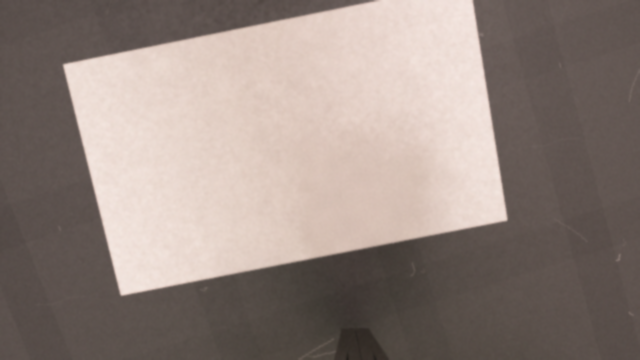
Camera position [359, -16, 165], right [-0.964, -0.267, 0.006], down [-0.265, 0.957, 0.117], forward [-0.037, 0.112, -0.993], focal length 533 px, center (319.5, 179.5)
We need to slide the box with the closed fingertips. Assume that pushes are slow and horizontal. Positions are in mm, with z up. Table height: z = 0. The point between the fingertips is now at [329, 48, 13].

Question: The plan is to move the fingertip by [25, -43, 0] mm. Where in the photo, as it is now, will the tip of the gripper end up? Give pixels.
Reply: [314, 192]

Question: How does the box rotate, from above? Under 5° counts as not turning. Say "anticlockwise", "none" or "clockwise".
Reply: none

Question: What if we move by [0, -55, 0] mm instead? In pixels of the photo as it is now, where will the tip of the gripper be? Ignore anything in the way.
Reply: [407, 177]
